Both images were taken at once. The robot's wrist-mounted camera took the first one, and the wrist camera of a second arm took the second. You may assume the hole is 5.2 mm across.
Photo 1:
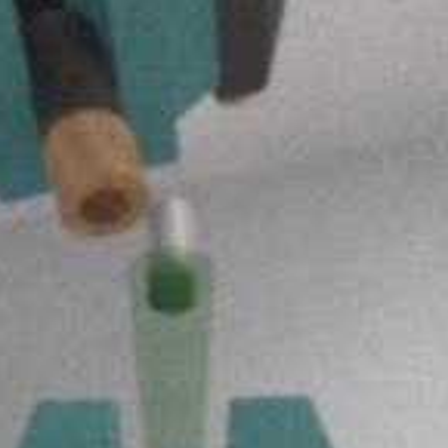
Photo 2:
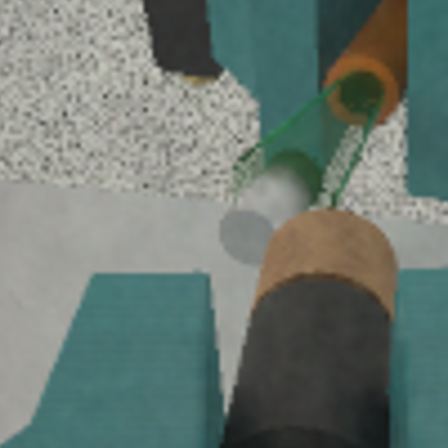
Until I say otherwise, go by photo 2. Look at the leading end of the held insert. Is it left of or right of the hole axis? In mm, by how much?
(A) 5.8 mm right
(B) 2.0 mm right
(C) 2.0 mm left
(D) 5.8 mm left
D
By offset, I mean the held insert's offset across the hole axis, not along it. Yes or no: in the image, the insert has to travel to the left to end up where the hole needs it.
No
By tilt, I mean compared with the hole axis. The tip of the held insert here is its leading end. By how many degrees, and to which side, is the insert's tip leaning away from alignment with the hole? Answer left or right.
13 degrees, left
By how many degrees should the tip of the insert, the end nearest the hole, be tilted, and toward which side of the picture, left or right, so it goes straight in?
13° to the right
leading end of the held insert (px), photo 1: [170, 212]
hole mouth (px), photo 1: [105, 206]
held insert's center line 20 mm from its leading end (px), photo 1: [173, 397]
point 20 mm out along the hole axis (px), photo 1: [153, 381]
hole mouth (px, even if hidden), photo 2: [330, 268]
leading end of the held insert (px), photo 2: [248, 237]
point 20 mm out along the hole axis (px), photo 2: [347, 143]
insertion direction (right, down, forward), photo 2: [-0.06, 0.53, -0.85]
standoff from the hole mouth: 2.6 mm
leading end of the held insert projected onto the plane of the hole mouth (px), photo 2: [243, 257]
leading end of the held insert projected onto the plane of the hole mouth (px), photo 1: [163, 191]
